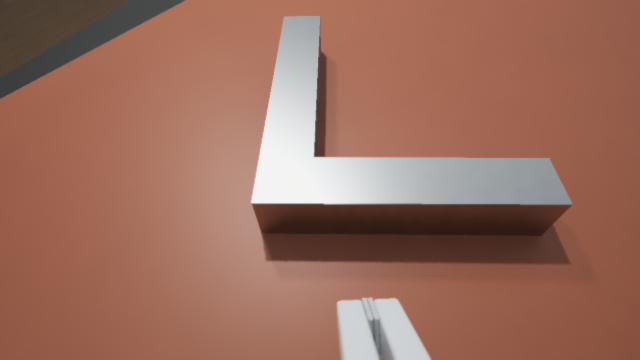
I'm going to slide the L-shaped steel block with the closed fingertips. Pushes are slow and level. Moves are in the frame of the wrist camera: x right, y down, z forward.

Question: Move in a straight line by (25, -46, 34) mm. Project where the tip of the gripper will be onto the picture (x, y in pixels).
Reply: (414, 178)

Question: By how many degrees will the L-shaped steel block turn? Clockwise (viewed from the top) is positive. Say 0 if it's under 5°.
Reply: -10

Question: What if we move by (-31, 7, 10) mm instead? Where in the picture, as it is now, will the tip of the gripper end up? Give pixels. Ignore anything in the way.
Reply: (277, 322)

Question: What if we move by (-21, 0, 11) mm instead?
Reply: (305, 302)
